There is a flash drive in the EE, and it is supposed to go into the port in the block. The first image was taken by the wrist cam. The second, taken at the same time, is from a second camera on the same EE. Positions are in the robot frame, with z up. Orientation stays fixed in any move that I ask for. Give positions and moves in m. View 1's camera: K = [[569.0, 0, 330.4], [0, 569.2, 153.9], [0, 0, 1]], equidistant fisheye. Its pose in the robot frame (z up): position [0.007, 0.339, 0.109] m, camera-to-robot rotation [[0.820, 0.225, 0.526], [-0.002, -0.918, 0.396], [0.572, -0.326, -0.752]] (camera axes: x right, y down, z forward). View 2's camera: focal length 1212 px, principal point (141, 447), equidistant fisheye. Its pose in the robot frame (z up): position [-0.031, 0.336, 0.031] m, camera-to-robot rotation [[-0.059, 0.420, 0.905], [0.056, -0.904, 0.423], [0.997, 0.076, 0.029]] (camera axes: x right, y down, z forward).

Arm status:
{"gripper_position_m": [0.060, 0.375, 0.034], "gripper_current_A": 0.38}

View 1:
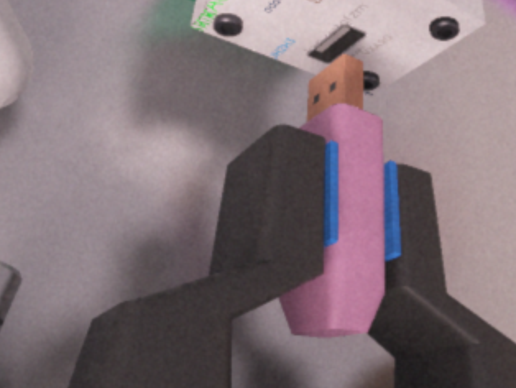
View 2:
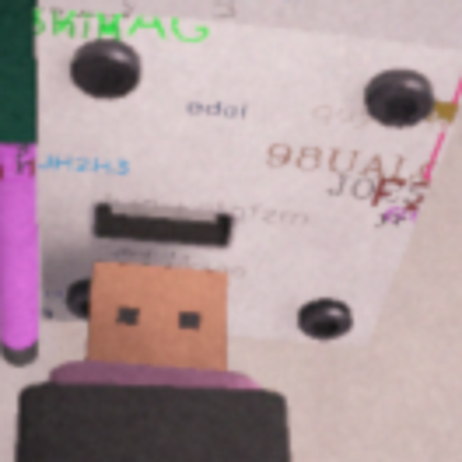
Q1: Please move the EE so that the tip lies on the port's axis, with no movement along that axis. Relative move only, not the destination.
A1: [0.000, 0.000, 0.000]
